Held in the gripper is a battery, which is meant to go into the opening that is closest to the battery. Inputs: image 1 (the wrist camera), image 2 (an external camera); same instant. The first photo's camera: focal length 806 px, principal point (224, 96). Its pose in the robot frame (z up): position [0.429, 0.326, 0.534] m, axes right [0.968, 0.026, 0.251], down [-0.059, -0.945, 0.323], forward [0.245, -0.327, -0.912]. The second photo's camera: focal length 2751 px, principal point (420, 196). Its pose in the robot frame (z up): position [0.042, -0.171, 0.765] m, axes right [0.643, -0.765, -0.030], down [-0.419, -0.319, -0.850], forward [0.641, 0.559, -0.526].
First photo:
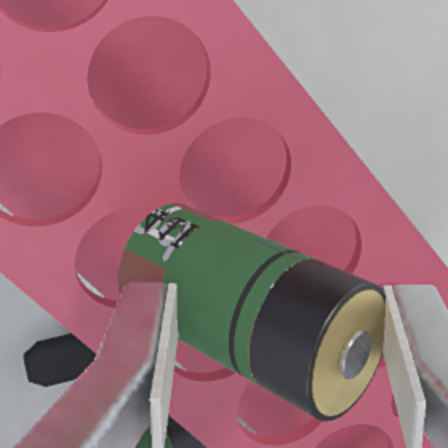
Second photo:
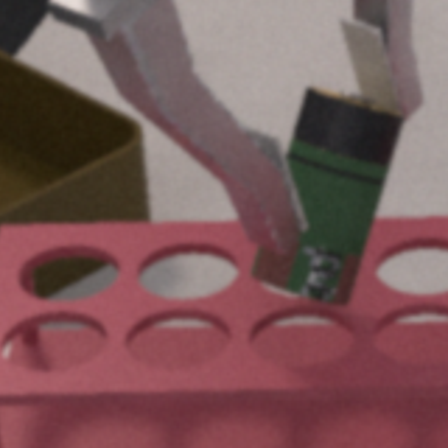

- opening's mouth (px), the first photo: (133, 259)
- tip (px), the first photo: (162, 259)
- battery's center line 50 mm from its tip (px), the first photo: (352, 352)
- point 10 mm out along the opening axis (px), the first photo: (139, 282)
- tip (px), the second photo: (299, 290)
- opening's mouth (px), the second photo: (301, 336)
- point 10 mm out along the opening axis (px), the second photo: (299, 303)
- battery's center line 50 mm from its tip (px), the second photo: (356, 100)
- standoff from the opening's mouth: 9.4 mm
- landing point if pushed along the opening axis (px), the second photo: (301, 320)
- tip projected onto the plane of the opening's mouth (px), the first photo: (154, 238)
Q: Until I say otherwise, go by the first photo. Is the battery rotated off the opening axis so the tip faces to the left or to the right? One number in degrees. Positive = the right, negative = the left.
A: -32
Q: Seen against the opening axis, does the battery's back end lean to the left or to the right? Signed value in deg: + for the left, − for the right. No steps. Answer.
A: -32
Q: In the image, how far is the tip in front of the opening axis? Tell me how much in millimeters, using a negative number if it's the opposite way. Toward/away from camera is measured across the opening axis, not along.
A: +3.2
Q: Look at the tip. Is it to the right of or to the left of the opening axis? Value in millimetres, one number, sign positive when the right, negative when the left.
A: +6.1
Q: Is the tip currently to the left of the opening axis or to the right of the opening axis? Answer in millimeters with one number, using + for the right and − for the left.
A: +6.1
